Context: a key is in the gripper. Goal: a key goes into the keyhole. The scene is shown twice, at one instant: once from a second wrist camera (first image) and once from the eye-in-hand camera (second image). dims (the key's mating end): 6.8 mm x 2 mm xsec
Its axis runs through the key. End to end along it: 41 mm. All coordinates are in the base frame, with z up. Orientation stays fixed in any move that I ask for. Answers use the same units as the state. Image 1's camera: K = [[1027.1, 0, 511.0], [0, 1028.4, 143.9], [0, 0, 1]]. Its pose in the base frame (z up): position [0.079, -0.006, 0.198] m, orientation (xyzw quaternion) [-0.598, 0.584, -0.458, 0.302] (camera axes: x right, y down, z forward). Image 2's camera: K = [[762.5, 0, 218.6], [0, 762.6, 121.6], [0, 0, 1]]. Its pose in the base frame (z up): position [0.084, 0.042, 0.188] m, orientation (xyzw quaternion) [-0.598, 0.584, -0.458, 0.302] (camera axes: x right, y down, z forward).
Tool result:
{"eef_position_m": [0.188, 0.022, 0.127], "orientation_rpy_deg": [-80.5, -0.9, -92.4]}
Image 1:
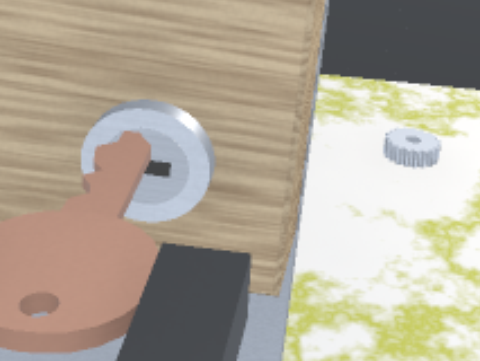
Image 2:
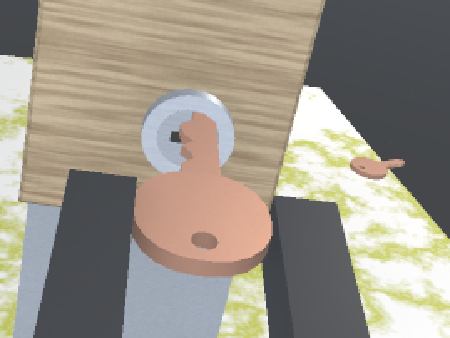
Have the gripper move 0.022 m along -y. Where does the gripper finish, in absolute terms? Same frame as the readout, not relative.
[0.188, 0.000, 0.127]
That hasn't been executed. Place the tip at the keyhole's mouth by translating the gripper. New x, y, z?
[0.197, 0.022, 0.118]
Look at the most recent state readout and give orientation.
[-80.5, -0.9, -92.4]
